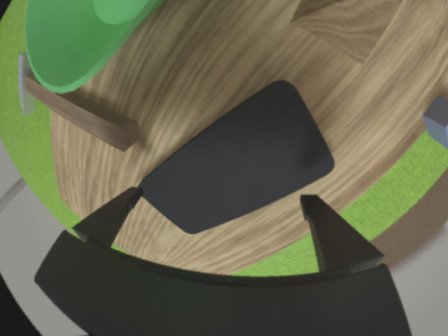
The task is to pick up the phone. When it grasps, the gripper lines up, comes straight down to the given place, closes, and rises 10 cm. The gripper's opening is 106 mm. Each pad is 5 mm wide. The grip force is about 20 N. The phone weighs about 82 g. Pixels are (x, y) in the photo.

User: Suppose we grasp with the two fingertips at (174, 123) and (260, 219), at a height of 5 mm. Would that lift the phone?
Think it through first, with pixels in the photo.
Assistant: Way in: clear.
The fingers overlap it by 4 mm from their tips.
Width at the pads: 73 mm
Once gripped, the pads press on it head-on.
Weight: about 82 g
Center of mass: (221, 179), 1 mm horizontally from the middle of where it's gripped
The pads can hold that.
Answer: Yes.
